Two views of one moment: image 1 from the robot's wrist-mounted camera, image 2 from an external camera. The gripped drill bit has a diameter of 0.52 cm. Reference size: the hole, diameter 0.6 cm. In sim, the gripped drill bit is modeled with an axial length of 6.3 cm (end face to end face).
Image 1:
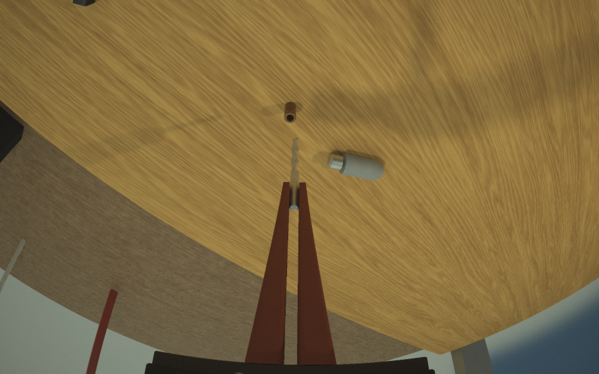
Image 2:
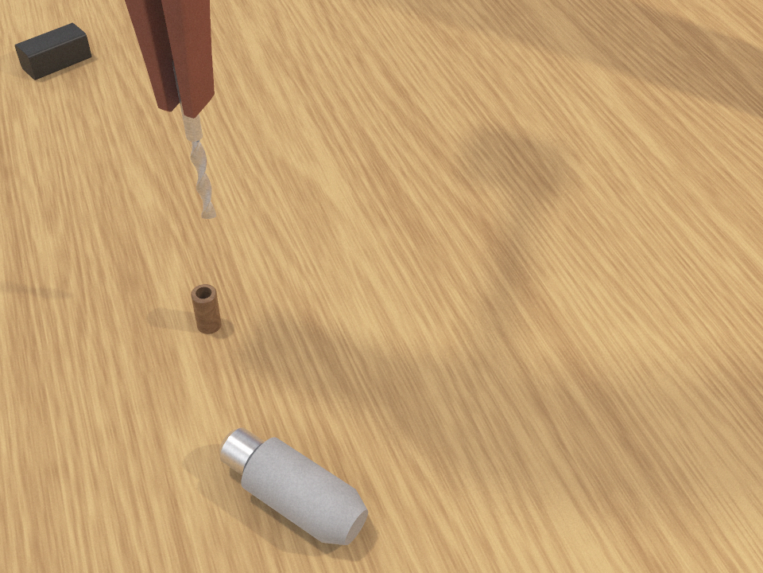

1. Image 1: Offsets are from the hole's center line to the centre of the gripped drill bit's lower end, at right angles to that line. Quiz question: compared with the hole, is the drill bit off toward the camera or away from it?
Toward it
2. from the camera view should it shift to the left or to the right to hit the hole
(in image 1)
to the left
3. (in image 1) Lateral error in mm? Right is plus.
4 mm
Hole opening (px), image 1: (290, 117)
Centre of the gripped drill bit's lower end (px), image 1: (295, 139)
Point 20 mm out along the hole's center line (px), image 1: (289, 131)
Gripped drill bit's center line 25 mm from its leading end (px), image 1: (295, 162)
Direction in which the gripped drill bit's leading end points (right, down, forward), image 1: [0.01, -0.69, 0.72]
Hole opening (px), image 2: (203, 292)
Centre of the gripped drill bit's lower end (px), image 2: (208, 216)
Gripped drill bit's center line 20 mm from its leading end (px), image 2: (201, 172)
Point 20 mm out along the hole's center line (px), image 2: (197, 256)
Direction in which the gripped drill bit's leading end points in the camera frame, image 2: [-0.02, 0.66, 0.75]
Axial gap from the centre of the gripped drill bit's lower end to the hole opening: 37 mm
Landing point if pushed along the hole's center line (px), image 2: (219, 287)
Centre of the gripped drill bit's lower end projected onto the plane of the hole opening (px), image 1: (295, 113)
